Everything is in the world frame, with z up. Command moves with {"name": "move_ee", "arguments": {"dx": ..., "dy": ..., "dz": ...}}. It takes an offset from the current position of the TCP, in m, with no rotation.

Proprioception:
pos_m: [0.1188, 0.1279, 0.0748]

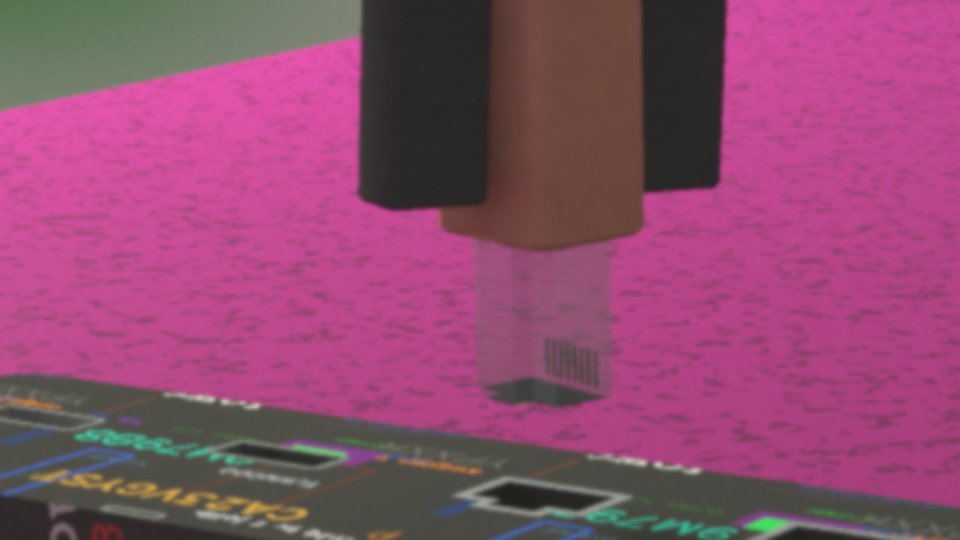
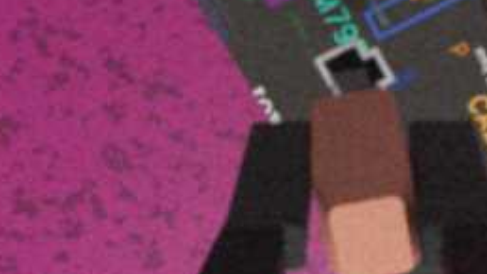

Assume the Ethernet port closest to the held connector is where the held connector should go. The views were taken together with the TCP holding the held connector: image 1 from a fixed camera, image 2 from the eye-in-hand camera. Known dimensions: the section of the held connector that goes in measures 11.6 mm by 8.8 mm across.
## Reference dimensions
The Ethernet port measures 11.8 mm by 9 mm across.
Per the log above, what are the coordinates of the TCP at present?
[0.1188, 0.1279, 0.0748]
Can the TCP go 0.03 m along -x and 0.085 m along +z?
{"name": "move_ee", "arguments": {"dx": -0.0300, "dy": 0.0000, "dz": 0.0850}}
